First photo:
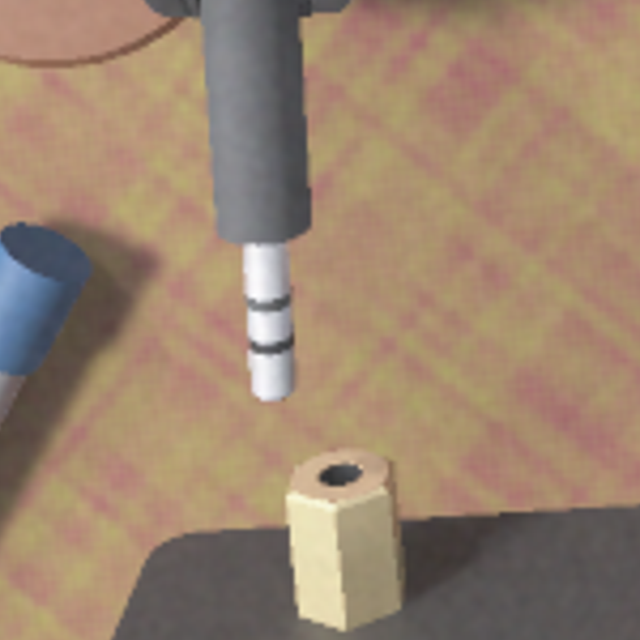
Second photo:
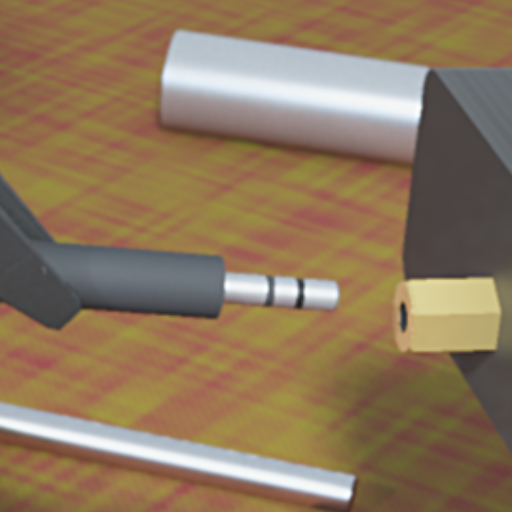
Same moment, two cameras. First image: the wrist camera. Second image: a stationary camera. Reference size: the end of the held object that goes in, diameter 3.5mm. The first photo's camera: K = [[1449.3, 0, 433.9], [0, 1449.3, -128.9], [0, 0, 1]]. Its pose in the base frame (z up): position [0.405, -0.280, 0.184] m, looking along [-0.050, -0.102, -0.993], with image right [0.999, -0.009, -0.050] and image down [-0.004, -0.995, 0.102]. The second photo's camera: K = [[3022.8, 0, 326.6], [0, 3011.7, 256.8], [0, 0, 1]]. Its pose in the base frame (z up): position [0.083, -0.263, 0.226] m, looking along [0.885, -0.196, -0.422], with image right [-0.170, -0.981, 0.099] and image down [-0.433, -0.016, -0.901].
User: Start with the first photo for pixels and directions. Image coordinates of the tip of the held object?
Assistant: (275, 393)
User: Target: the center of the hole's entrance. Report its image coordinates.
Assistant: (340, 475)
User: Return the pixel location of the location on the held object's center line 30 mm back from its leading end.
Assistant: (251, 23)
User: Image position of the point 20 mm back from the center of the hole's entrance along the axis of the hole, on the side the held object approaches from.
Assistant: (315, 239)
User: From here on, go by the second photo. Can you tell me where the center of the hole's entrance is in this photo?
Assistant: (403, 317)
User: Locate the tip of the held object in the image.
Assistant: (337, 296)
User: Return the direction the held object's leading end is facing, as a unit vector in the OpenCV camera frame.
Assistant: [0.96, 0.08, 0.25]
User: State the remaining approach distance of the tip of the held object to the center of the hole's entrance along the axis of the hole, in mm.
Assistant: 10 mm
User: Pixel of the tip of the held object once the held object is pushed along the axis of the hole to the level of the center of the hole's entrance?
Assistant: (416, 295)
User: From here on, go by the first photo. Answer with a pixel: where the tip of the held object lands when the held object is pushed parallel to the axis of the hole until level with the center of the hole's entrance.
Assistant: (287, 509)
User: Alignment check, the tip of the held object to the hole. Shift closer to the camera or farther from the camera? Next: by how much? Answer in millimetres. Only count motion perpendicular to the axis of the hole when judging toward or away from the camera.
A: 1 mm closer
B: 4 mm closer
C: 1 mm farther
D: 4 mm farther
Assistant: D
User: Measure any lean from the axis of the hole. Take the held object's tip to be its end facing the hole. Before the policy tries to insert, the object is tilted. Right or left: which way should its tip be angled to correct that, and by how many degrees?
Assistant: Right, 2 degrees
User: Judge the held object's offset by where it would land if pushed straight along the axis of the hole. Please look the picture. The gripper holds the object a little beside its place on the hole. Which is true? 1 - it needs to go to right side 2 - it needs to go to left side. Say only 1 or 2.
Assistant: 1
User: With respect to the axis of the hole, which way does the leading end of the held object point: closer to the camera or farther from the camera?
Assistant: Farther
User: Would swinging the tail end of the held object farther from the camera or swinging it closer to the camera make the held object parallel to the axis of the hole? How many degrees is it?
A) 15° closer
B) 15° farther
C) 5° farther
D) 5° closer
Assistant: C
